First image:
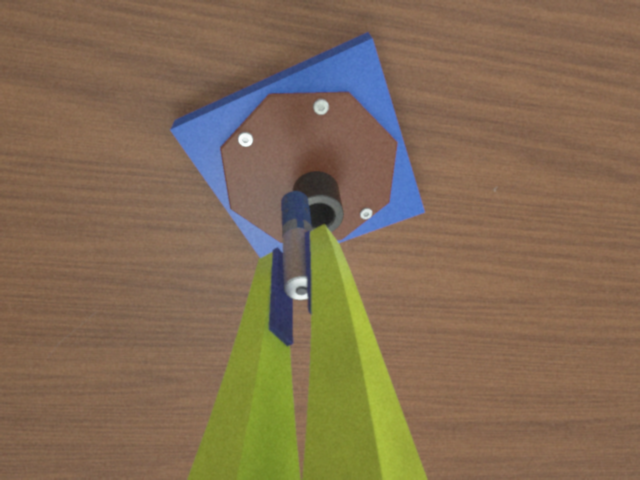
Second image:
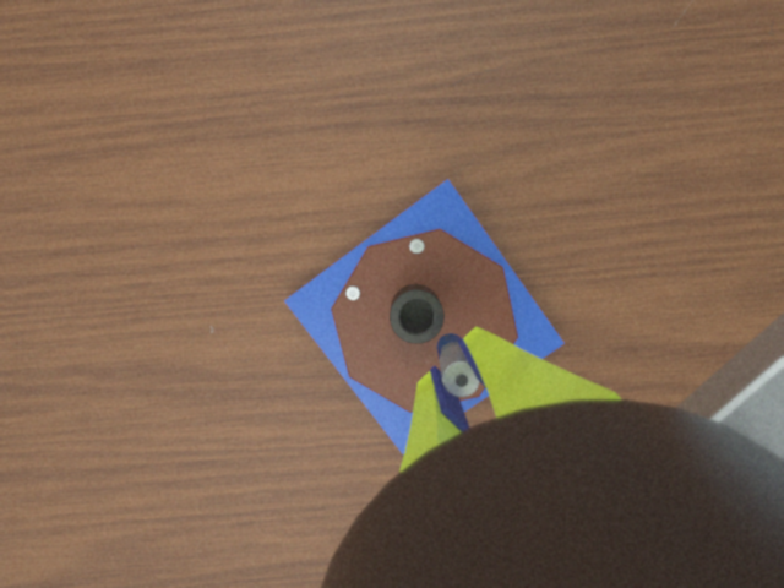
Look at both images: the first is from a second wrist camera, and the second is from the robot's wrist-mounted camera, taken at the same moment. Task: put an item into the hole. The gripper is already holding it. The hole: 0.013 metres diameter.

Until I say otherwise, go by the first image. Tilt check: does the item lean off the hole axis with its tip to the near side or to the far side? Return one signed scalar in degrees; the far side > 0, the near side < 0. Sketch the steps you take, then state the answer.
If it were straight, the item would be seen about 35° from end-on
It's seen about 37° from end-on
Its back end leans 37 - 35 = 2° to the far side, so its tip points to the near side
Final answer: -2
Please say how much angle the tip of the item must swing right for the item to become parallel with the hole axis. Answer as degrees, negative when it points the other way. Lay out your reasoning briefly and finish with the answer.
Tip at x=294, y=201
30 mm back along its center line: x=298, y=256
If it were straight, that would be at x=296, y=254
The difference has a component of 1.7 px right
At about 3.06 px/mm, that's 1.7 / 3.06 = 0.6 mm
Its back end leans asin(0.6 / 30) = 1° that way, so its tip points left
Final answer: 1
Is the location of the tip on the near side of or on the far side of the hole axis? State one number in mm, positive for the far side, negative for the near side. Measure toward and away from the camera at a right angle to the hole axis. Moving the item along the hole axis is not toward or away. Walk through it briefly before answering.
Tip at x=294, y=201, hole at x=318, y=216
Gap along the axis ≈ 6.6 mm
Pushed straight in, it lands at x=294, y=192
Its miss has a component of 26.5 px to the near side
Scale that way ≈ 2.03 px/mm
Offset = 26.5 / 2.03 = 13.1 mm
Final answer: -13.1
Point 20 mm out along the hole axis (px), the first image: x=322, y=248
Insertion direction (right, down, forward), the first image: [-0.07, -0.64, 0.76]
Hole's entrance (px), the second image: x=417, y=317
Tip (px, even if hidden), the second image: x=450, y=346
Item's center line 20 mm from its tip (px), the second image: x=455, y=359
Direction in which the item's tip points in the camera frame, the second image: [0.05, -0.11, 0.99]
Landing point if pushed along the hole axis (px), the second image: x=449, y=342
